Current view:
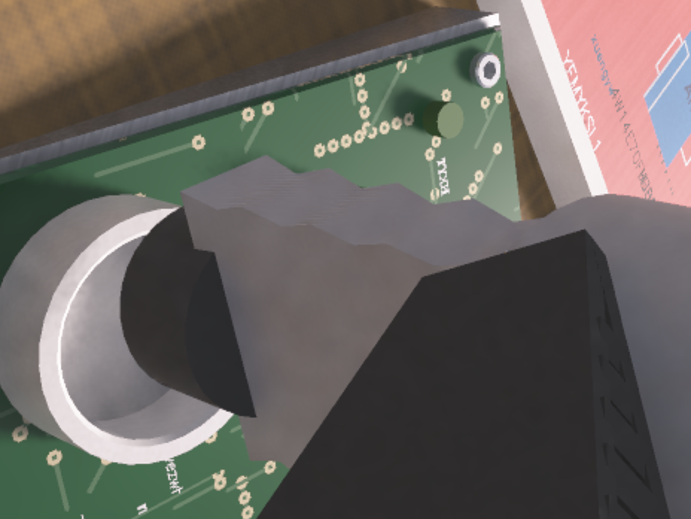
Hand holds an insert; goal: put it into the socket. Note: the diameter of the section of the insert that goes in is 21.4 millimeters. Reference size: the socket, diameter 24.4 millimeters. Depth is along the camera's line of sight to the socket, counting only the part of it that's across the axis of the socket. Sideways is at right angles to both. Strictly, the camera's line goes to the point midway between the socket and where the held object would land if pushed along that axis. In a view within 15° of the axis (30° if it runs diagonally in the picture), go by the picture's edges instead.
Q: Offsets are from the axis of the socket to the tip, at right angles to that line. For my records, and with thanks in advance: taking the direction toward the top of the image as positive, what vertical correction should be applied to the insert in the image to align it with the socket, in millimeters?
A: -6.0 mm
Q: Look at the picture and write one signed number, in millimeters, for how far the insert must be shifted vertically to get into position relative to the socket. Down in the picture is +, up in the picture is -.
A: +6.0 mm
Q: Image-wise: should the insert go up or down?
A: Down
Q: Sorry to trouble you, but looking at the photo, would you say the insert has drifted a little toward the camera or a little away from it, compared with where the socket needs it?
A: toward
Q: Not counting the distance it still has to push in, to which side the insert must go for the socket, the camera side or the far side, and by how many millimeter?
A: To the far side, 4.1 mm.
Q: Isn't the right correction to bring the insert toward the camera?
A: No
